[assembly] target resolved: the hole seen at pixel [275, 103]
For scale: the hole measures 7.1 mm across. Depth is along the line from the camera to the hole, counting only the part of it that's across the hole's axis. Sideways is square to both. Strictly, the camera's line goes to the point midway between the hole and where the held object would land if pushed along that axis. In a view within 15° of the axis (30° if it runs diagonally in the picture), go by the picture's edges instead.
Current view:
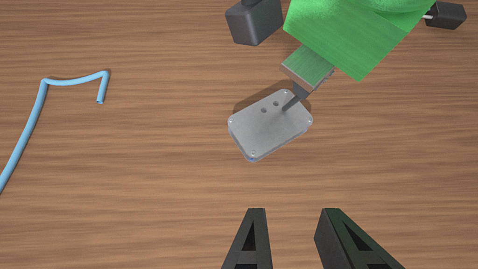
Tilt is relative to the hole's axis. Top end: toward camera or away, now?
toward

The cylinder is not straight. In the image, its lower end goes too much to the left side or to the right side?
left

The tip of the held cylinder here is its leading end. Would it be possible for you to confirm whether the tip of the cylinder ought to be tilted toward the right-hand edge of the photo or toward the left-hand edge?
It ought to be tilted toward the right-hand edge.

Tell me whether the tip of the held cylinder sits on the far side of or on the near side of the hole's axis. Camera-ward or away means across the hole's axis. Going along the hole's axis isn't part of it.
near side

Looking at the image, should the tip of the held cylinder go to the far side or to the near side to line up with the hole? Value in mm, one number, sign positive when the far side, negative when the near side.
+4.3
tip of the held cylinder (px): (284, 108)
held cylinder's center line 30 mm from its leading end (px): (295, 99)
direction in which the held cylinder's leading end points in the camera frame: [-0.15, 0.18, 0.97]
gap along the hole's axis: 2.0 mm
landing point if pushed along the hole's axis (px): (284, 109)
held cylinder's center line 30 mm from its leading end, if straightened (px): (291, 93)
